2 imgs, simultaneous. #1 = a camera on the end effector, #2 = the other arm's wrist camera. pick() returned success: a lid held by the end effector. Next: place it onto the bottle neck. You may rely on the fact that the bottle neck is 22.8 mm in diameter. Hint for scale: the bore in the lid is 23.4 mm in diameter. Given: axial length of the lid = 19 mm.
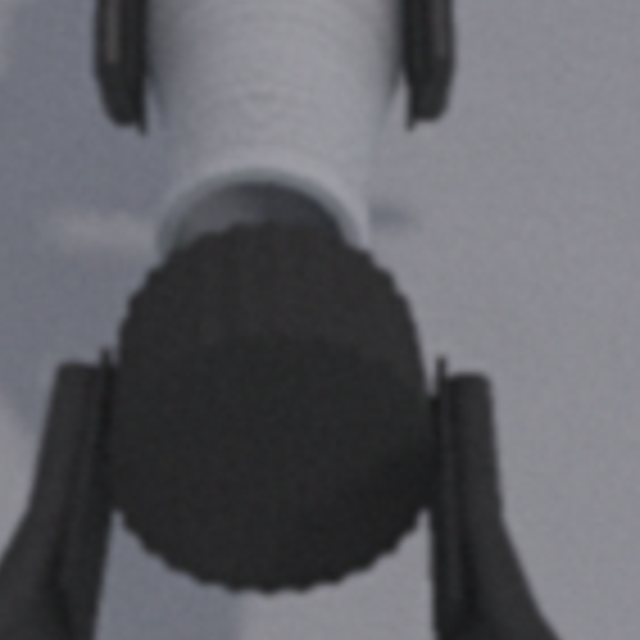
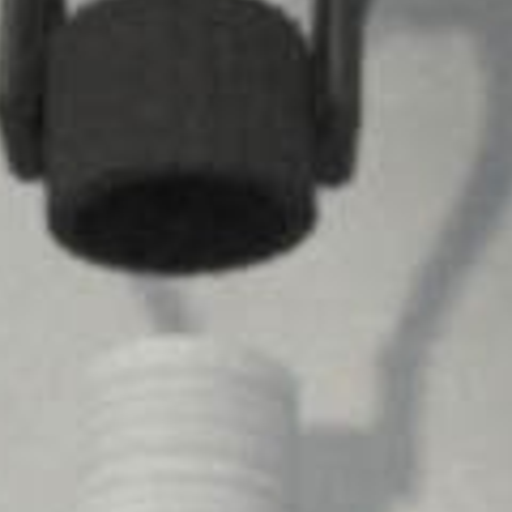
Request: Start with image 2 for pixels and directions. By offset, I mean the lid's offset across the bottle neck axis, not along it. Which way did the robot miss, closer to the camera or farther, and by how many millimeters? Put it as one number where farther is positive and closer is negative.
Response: -2.1 mm
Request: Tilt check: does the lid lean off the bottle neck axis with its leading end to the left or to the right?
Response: Right
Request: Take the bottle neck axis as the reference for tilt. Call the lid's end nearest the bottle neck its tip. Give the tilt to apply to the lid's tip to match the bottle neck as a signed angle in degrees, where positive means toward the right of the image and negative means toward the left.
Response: -4°
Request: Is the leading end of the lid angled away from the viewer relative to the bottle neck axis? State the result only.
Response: Yes
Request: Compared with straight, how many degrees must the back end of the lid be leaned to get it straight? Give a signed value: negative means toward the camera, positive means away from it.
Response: +9°
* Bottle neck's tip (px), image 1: x=260, y=251
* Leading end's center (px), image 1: x=268, y=353
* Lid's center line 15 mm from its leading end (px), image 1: x=272, y=447
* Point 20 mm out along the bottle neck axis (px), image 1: x=250, y=383
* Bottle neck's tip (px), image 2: x=191, y=387
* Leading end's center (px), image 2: x=182, y=225
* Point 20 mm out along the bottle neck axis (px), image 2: x=198, y=221
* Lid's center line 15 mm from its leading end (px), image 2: x=178, y=93
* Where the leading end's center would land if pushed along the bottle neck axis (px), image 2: x=175, y=377
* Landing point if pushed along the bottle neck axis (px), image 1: x=275, y=236
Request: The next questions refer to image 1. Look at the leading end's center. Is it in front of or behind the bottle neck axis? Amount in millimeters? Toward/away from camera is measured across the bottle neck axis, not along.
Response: In front, 2.3 mm
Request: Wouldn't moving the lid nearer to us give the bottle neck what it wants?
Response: No
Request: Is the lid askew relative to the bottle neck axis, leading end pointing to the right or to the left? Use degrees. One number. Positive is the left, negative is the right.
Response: 3
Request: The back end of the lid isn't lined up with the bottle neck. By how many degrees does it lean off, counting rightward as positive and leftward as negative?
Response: +3°
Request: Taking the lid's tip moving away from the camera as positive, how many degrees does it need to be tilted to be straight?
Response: -10°
